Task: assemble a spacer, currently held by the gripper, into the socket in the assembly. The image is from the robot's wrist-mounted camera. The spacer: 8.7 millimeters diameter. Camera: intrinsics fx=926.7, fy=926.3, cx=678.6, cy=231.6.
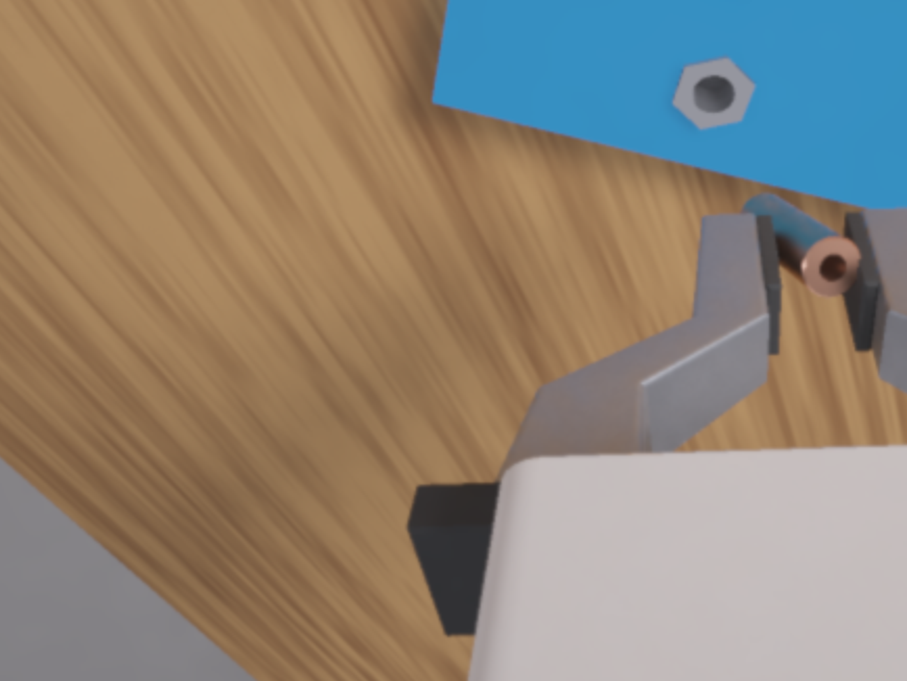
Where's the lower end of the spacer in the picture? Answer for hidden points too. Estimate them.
(763, 218)
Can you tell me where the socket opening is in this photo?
(713, 94)
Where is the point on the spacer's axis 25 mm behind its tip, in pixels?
(822, 260)
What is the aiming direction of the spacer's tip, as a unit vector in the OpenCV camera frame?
[-0.24, -0.25, 0.94]
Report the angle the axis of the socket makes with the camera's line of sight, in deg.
30°
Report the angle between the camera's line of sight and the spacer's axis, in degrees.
24°
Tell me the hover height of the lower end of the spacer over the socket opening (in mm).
46 mm
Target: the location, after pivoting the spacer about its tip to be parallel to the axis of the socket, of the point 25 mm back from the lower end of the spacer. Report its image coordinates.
(779, 324)
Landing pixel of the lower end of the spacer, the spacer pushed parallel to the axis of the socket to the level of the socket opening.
(743, 82)
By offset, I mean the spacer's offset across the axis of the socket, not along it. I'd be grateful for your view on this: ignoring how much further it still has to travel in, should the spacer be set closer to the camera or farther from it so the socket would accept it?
farther
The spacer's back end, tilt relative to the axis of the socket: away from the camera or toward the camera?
toward
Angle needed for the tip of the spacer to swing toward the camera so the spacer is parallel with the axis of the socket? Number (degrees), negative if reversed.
22
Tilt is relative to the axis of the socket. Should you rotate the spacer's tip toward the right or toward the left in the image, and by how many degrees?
Toward the right, 16°
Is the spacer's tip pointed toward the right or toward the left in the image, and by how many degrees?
Toward the left, 16°
